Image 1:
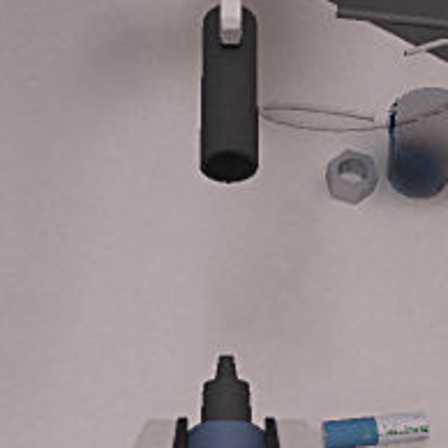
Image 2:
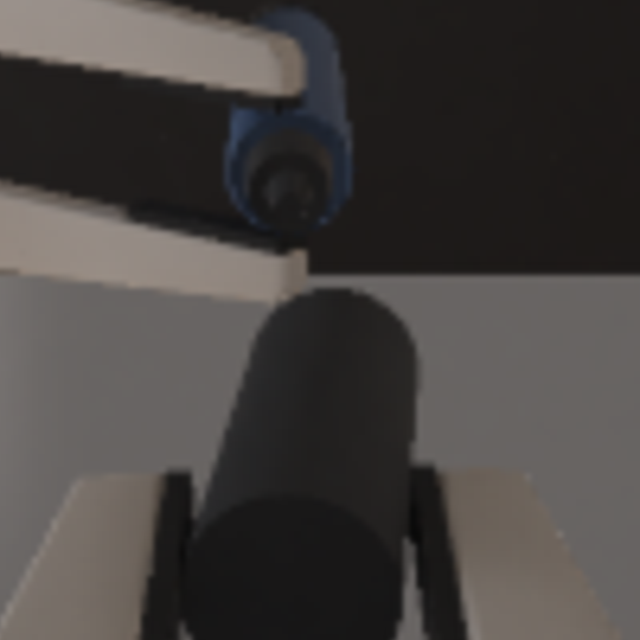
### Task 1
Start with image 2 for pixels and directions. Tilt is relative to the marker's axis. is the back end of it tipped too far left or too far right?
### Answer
left

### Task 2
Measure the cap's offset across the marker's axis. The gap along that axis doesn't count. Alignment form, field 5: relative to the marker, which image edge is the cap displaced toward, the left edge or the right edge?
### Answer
Right edge

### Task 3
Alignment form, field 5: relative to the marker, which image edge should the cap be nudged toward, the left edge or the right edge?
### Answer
Left edge
